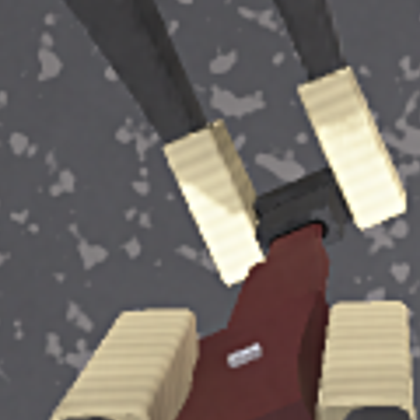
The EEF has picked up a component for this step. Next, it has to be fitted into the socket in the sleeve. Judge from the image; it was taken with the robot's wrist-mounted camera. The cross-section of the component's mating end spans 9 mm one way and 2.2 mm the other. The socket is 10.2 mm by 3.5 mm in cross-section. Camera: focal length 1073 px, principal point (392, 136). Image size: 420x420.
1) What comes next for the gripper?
It's lined up and straight, so slide it straight in.

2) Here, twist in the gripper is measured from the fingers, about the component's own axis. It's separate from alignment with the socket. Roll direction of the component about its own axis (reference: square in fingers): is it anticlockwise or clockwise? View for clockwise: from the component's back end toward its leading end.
anticlockwise
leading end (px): (296, 237)
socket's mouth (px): (298, 238)
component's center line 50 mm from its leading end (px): (264, 361)
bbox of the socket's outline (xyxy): [268, 219, 328, 256]
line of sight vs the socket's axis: 17 degrees
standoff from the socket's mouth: 0.2 mm
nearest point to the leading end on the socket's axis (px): (298, 238)
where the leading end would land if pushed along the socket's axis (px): (297, 237)
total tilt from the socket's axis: 0 degrees
